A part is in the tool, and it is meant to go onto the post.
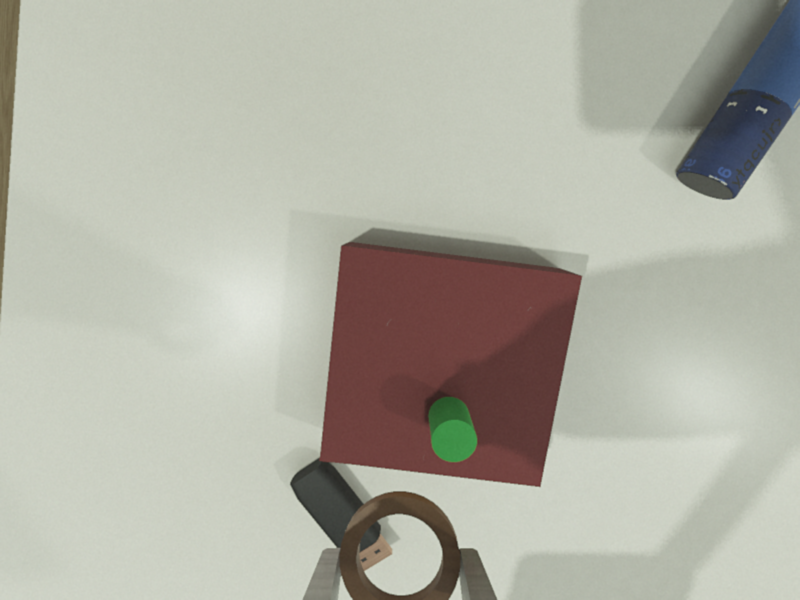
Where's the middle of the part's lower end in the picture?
[400, 550]
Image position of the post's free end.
[454, 441]
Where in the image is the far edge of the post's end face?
[455, 461]
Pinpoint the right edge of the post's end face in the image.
[476, 439]
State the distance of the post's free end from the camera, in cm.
13.6 cm
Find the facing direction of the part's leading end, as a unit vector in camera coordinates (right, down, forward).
[0.04, 0.11, 0.99]
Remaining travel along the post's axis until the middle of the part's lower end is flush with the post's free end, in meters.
0.034 m
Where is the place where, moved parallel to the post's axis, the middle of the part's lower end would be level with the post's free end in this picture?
[401, 465]
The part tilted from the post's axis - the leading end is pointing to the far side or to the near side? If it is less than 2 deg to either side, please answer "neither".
Far side
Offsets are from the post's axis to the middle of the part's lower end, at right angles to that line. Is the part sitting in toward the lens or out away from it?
out
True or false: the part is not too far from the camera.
False
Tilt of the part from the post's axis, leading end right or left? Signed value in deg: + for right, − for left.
0
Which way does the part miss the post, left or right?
left
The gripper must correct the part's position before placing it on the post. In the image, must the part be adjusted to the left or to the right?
To the right
